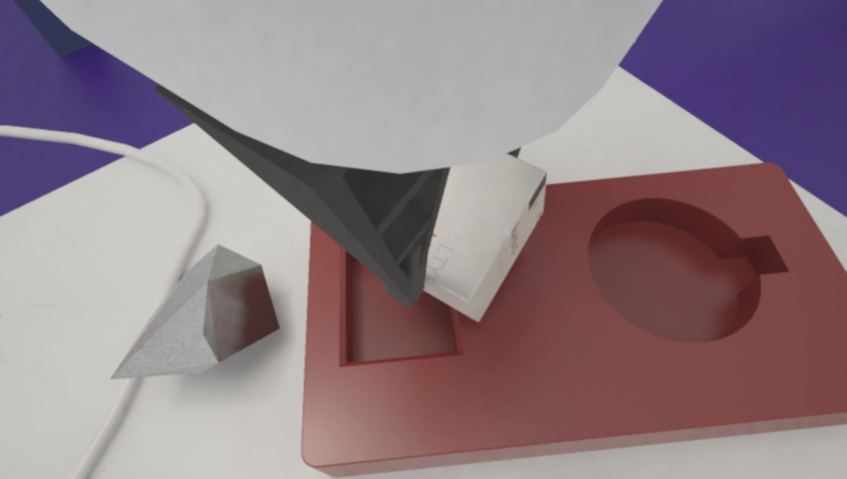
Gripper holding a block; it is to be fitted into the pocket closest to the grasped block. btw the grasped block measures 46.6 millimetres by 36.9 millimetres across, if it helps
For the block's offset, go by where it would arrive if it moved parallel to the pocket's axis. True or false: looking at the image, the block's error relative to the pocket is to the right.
True
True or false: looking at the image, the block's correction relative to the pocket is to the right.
False
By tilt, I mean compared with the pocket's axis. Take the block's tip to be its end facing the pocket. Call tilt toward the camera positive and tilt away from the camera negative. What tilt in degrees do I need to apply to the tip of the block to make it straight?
+12°
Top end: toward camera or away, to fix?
away
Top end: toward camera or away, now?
toward
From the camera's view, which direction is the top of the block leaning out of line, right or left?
Left
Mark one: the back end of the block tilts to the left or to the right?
left
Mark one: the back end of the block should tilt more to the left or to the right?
right
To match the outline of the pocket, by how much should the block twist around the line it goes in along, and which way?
Anticlockwise, 39°.
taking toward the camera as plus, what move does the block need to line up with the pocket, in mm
+13.0 mm
